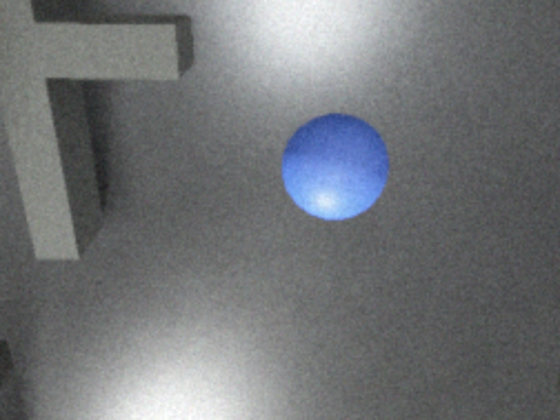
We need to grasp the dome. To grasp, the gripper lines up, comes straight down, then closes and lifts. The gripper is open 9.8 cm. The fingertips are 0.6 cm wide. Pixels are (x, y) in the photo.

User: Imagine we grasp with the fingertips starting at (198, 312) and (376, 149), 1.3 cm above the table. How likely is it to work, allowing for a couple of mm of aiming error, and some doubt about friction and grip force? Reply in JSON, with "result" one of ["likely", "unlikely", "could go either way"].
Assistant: {"result": "could go either way"}
